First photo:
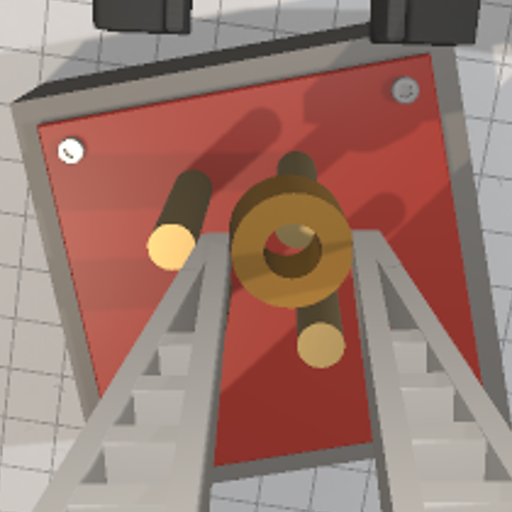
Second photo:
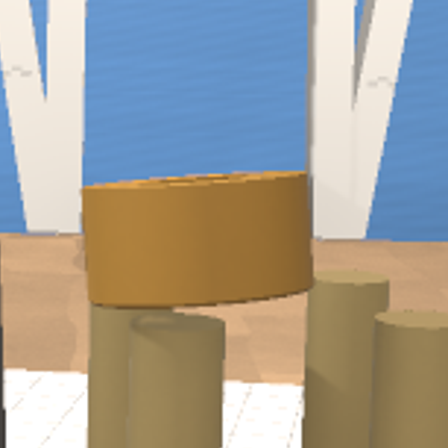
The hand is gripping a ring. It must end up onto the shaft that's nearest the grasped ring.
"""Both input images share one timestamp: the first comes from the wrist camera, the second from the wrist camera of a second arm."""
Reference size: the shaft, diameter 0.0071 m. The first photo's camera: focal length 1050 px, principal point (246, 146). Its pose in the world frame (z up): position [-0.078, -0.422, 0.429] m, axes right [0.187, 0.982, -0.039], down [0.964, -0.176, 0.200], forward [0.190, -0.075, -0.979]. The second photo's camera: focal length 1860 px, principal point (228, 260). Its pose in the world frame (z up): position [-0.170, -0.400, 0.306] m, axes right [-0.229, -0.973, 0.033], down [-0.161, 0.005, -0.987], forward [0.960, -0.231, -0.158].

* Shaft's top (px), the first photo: (298, 225)
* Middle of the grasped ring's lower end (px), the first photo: (286, 229)
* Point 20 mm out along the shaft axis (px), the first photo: (299, 267)
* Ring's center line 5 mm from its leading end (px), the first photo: (290, 242)
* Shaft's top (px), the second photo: (178, 321)
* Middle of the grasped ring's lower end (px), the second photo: (201, 295)
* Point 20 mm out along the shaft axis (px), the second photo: (186, 51)
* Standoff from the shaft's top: 2 mm
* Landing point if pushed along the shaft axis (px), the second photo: (200, 322)
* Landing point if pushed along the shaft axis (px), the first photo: (286, 225)
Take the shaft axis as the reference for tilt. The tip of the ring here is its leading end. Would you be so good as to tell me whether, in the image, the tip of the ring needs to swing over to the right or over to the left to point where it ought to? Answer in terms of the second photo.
It needs to swing 6° over to the left.
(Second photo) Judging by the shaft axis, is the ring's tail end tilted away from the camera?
Yes
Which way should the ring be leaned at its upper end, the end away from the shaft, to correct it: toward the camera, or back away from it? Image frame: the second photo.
Toward the camera
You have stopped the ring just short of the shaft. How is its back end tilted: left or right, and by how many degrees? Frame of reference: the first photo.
Right, 5°
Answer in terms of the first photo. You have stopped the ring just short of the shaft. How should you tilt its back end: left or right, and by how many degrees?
Left, 5°
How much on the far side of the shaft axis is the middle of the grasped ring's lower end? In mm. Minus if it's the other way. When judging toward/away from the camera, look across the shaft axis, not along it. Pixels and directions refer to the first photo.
0
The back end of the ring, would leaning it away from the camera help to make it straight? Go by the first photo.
No
